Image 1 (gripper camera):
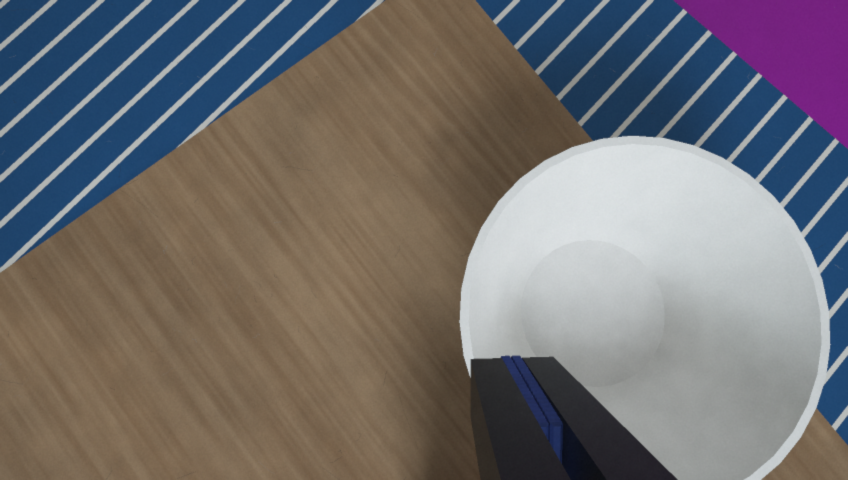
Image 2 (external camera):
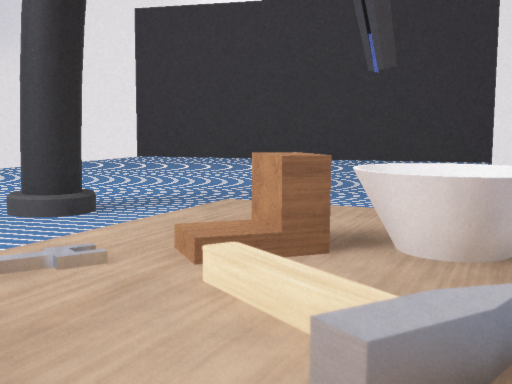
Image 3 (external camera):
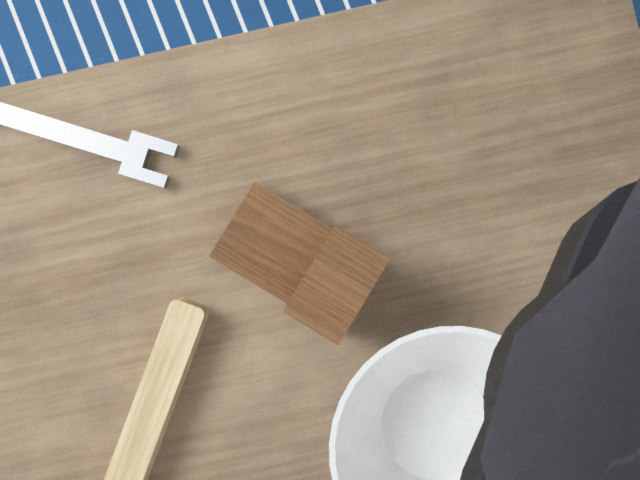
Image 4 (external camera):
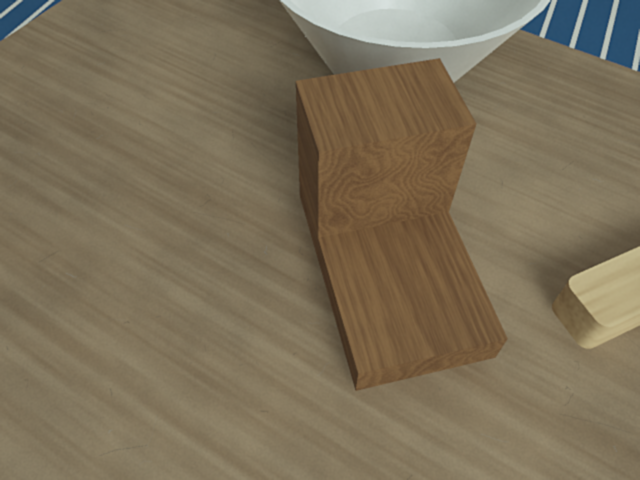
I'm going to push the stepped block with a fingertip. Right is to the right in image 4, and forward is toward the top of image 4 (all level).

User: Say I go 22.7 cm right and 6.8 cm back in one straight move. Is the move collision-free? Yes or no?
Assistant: Yes
